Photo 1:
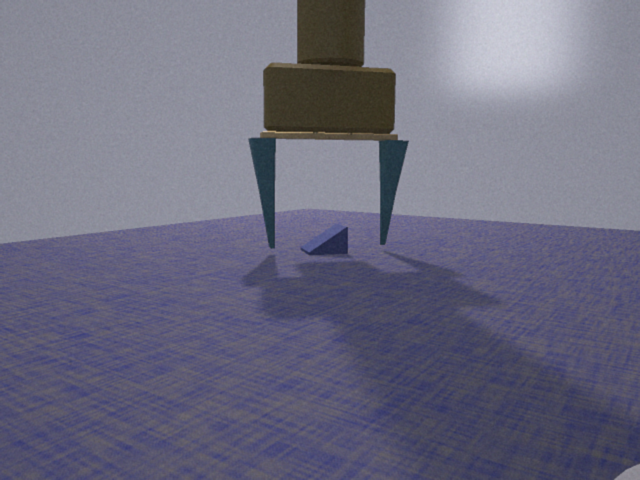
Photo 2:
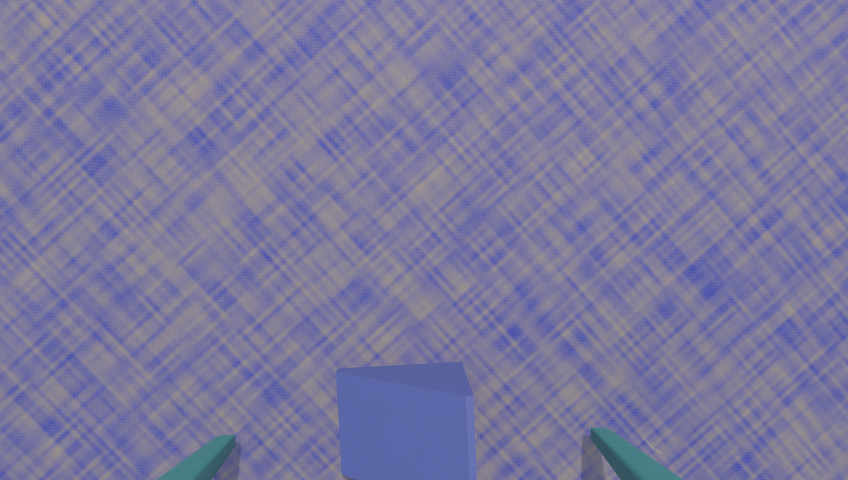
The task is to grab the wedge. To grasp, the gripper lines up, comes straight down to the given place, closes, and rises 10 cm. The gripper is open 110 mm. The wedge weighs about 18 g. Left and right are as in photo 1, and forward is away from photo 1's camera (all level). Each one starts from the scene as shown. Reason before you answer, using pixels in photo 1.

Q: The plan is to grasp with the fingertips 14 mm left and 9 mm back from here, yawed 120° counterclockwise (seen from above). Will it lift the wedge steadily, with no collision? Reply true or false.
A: Open fingertips: (278, 242) and (355, 255)
Their height above the table: 6 mm
Way in: clear.
The fingers overlap it by 6 mm from their tips.
They meet a corner or a slope.
That's too steep for friction to hold.
Answer: false

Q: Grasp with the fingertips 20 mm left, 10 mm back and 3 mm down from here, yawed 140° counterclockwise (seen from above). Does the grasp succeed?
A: Open fingertips: (260, 246) and (360, 254)
Their height above the table: 3 mm
Way in: clear.
The fingers overlap it by 9 mm from their tips.
They meet a corner or a slope.
That's too steep for friction to hold.
Answer: No.
